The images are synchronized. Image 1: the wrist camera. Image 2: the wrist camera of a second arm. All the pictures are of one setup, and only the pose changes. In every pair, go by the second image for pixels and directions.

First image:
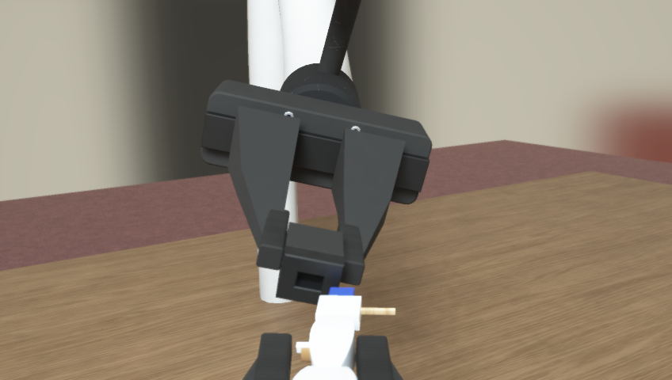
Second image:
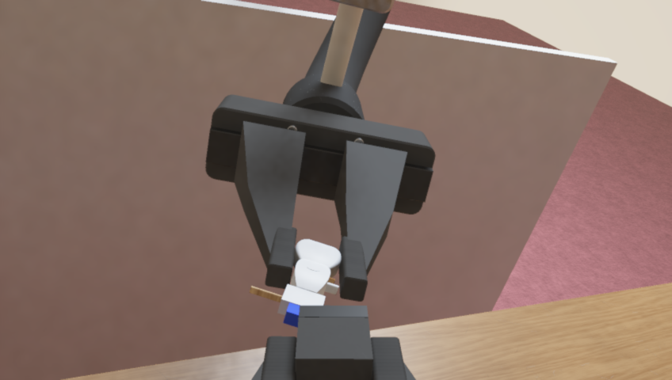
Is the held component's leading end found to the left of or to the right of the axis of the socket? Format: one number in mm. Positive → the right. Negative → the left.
-10.0
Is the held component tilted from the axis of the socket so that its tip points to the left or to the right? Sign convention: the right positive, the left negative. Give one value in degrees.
-6.4
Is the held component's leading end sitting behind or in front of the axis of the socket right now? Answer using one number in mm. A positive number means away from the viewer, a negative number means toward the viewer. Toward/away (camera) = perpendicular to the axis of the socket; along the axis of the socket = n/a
0.0
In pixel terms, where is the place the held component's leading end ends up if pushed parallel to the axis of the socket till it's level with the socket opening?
[295, 327]
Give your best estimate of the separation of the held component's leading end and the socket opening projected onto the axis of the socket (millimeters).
3.3

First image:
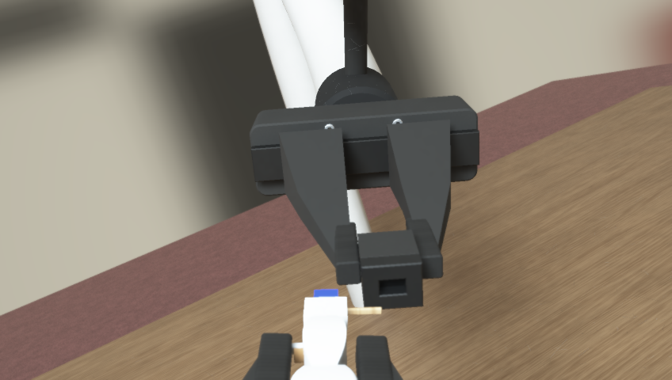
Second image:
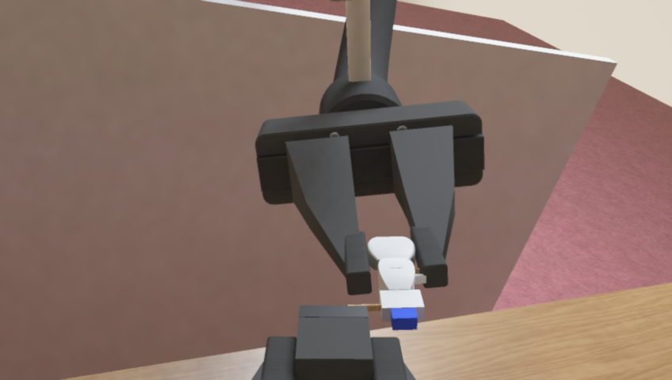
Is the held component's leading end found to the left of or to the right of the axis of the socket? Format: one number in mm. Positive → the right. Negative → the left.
19.8
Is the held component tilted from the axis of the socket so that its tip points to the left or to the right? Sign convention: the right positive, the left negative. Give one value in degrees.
-0.7
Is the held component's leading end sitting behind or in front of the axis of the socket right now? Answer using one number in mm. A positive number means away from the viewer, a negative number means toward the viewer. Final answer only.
2.4
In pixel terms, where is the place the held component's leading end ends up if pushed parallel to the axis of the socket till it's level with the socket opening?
[405, 328]
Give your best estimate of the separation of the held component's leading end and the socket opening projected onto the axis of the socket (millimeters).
2.0
